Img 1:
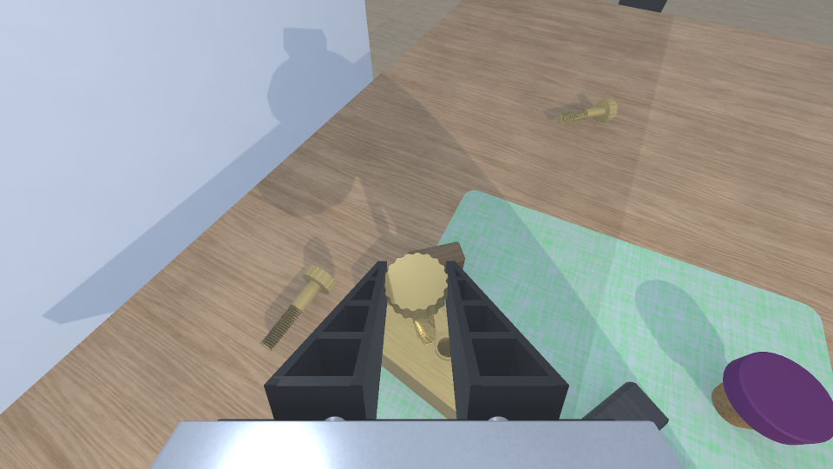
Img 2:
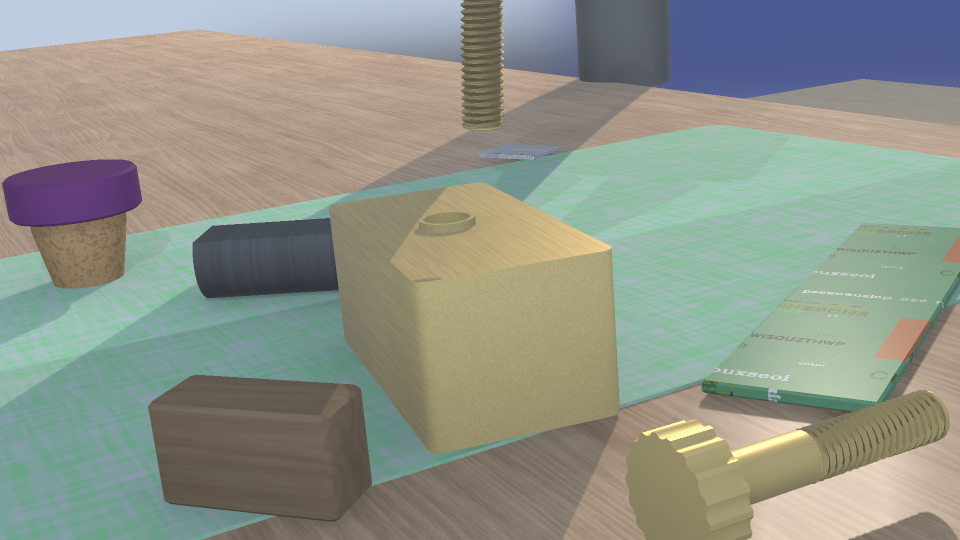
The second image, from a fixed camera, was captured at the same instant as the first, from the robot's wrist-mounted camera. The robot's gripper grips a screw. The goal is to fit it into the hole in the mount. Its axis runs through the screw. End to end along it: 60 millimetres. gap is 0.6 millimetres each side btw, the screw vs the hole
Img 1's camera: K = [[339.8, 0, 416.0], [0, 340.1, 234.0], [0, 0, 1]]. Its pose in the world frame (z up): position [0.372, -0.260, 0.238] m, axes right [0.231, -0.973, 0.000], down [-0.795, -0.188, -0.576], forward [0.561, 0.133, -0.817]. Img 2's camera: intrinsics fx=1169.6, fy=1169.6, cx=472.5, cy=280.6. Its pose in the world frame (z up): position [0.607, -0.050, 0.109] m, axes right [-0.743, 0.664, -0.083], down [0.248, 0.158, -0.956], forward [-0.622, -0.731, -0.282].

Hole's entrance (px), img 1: (447, 347)
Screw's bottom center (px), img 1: (426, 335)
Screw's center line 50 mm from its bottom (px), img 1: (417, 291)
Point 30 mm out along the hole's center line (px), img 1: (451, 328)
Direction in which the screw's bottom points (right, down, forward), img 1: [0.10, 0.58, 0.81]
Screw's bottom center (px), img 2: (482, 126)
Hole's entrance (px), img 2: (446, 217)
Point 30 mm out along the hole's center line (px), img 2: (435, 93)
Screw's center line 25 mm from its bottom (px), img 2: (482, 16)
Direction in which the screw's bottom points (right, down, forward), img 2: [0.01, 0.94, 0.34]
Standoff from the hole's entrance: 22.2 mm
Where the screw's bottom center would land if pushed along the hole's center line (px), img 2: (490, 220)
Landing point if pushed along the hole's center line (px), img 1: (425, 348)
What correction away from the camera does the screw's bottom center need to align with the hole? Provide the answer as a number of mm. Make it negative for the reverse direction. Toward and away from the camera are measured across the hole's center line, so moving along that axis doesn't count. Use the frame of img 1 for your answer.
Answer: 3.1
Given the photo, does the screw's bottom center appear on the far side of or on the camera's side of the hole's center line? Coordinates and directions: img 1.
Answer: Camera's side
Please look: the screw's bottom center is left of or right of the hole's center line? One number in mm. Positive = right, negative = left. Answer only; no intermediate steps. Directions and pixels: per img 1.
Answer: -11.8
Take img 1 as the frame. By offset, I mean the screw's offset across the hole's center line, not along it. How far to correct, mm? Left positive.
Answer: -11.8 mm
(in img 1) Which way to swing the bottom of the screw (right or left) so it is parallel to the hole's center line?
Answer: Left
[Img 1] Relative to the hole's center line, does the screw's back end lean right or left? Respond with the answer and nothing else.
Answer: Left
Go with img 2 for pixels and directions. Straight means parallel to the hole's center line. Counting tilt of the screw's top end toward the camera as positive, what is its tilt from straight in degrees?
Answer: 4°
